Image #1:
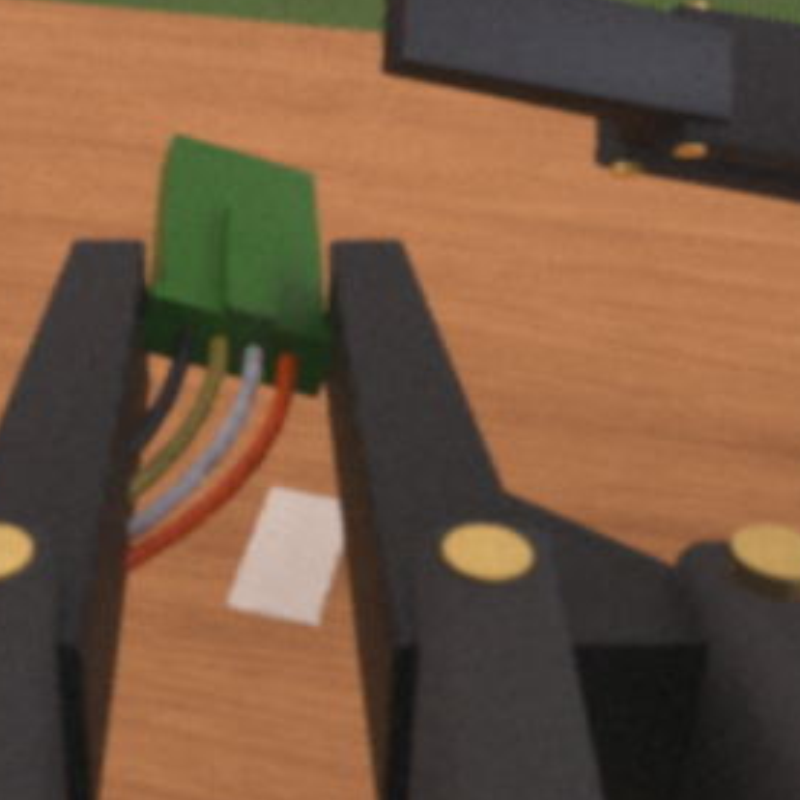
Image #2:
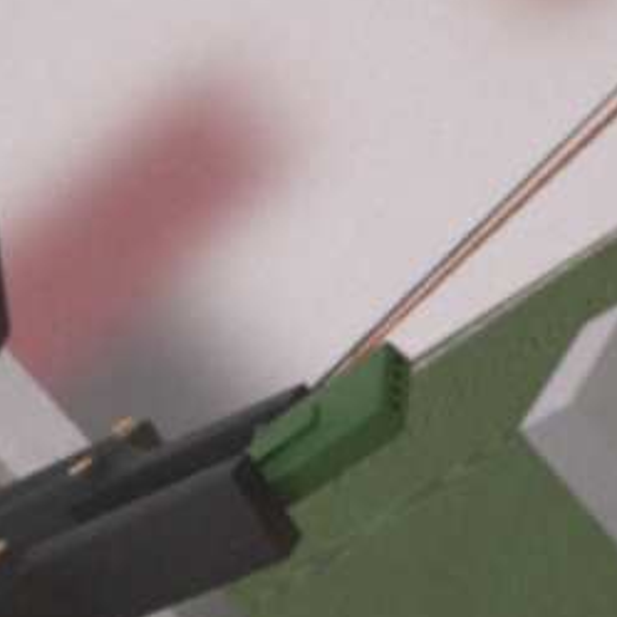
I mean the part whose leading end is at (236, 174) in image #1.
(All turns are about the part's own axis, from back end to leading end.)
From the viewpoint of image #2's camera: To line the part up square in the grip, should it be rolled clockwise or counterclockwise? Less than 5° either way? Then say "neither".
clockwise
